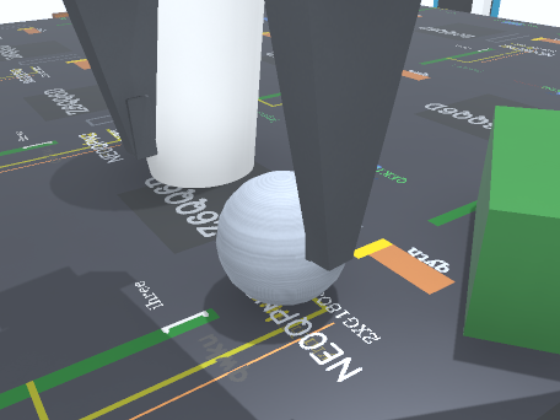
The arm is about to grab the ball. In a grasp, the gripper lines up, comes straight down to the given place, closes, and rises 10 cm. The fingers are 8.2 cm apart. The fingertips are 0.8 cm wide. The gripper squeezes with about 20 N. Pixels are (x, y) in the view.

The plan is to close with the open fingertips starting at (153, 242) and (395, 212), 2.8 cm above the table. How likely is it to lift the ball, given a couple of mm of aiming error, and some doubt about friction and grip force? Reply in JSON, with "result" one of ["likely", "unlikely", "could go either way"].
{"result": "could go either way"}
